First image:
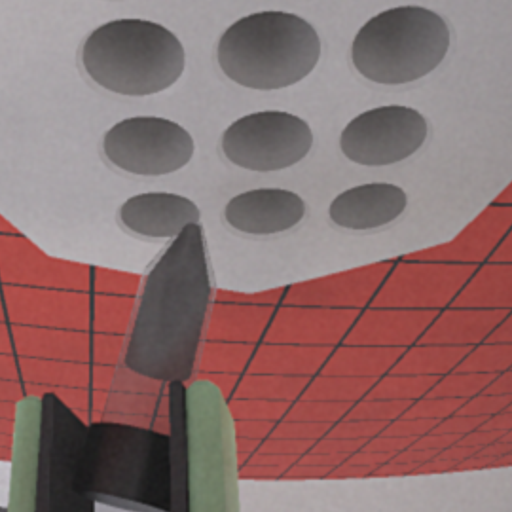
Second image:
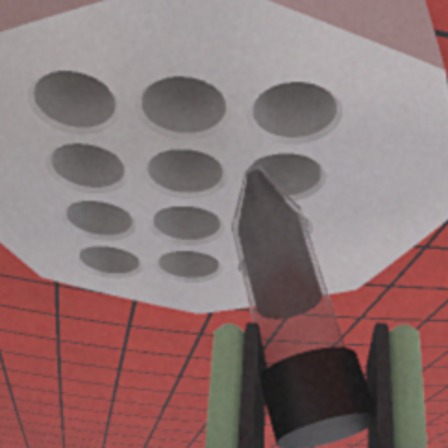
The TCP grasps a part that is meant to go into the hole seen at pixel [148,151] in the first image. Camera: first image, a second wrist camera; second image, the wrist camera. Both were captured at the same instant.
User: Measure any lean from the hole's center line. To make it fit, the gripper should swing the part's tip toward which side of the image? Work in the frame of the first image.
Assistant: Left

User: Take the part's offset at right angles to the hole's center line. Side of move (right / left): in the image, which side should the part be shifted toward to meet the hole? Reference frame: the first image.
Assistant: Left

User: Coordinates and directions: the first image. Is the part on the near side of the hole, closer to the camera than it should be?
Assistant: No

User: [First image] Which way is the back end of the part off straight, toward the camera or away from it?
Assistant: Away from the camera, by 4°.
